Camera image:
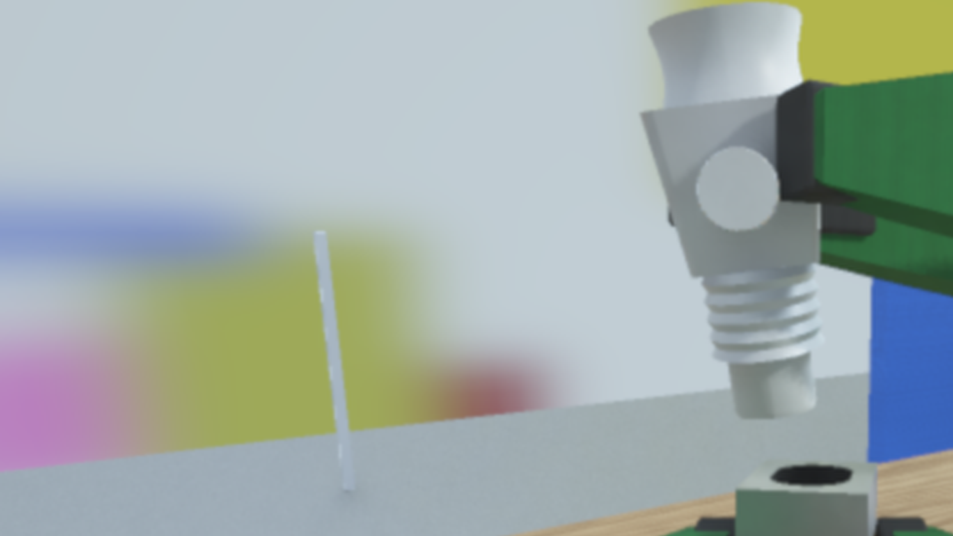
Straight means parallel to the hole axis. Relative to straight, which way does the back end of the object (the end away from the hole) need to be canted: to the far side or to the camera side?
Far side
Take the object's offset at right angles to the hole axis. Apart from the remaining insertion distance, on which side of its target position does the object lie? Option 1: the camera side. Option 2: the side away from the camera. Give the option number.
1
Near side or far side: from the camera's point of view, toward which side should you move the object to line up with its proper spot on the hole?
Far side
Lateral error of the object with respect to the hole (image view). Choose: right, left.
Left
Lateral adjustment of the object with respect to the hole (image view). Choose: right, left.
Right
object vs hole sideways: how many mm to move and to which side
4.9 mm, right
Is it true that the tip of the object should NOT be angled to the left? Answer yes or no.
no
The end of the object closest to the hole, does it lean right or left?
It leans right.
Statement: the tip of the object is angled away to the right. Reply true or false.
true
